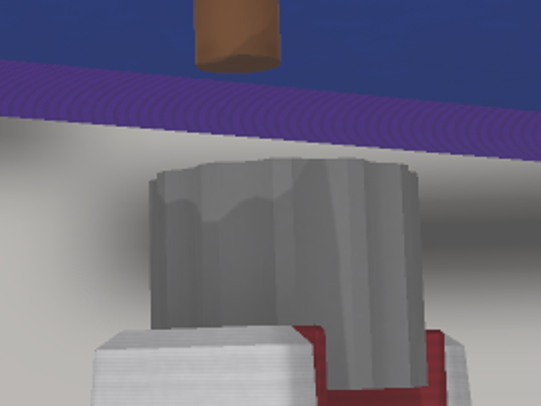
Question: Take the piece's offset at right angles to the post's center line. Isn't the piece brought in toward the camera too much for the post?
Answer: Yes
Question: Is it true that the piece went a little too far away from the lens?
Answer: No
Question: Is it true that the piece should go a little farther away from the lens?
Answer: Yes
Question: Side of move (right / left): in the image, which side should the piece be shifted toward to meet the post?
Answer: Left
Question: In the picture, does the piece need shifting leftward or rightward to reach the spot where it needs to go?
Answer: It needs shifting leftward.
